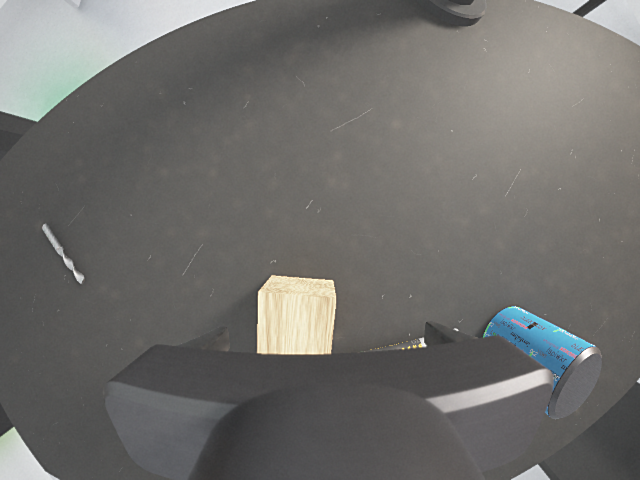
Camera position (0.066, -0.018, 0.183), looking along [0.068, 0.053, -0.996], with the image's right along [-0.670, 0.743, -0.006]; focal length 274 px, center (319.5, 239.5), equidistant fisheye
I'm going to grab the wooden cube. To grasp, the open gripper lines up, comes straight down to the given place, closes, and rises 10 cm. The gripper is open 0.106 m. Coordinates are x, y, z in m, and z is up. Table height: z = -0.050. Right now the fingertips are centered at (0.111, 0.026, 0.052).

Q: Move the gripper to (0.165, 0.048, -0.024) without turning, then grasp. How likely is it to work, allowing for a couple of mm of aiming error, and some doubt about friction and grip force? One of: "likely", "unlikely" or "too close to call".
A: unlikely

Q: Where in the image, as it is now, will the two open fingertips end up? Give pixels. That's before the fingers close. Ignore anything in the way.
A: (240, 356) and (363, 356)

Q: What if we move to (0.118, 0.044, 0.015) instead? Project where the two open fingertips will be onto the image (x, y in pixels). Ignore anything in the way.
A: (259, 338) and (414, 333)

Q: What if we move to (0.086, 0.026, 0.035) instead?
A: (262, 297) and (443, 290)
